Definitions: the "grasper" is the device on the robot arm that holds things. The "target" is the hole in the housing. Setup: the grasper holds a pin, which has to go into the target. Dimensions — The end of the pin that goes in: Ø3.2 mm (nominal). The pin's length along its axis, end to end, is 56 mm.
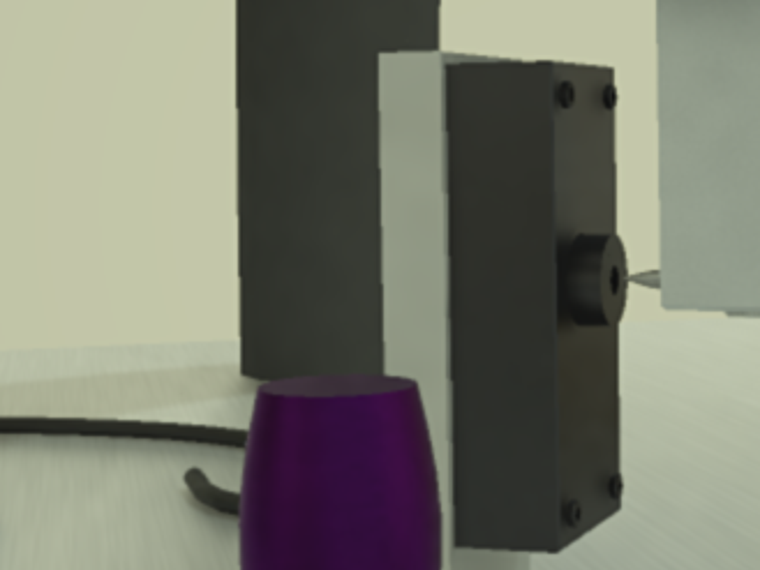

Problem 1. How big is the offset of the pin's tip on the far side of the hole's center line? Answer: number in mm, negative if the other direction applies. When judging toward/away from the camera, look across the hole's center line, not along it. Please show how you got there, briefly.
Tip at [624, 278], hole at [614, 280]
Gap along the axis ≈ 2.0 mm
Pushed straight in, it lands at [612, 278]
Its miss has a component of 2.0 px closer to the camera
Scale that way ≈ 1.76 px/mm
Offset = 2.0 / 1.76 = 1.1 mm
Answer: -1.1

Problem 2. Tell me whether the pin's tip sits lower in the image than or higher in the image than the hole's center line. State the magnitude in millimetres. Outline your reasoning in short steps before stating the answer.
Tip at [624, 278], hole at [614, 280]
Gap along the axis ≈ 2.0 mm
Pushed straight in, it lands at [612, 278]
Its miss has a component of 2.2 px up in the image
Scale that way ≈ 5.96 px/mm
Offset = 2.2 / 5.96 = 0.4 mm
Answer: Higher, 0.4 mm

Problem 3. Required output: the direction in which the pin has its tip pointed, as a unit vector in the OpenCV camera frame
[-1.00, -0.04, -0.01]

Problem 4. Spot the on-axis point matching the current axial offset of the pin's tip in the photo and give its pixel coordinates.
[626, 280]

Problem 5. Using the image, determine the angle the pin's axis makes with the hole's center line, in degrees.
19 degrees
